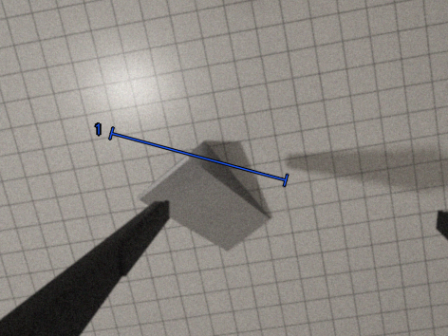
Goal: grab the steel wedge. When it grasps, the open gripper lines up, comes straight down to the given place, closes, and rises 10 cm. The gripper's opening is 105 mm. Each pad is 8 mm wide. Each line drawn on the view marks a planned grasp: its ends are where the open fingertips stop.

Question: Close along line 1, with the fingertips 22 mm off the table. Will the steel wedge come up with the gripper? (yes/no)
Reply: no
